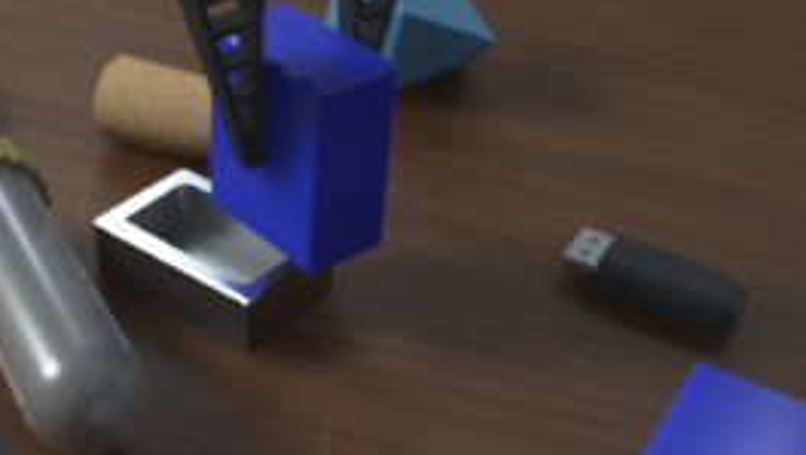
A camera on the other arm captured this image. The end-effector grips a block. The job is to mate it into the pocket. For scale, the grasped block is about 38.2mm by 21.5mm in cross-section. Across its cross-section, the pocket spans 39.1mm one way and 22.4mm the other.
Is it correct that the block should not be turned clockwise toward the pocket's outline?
Yes

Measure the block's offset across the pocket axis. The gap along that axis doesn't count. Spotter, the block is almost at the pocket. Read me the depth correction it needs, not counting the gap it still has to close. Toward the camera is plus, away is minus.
-2.8 mm

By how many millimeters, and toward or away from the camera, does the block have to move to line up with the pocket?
2.8 mm away from the camera.

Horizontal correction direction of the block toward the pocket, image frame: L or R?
L

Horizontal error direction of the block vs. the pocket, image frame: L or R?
R

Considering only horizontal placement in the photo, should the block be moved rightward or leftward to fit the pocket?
It should be moved leftward.
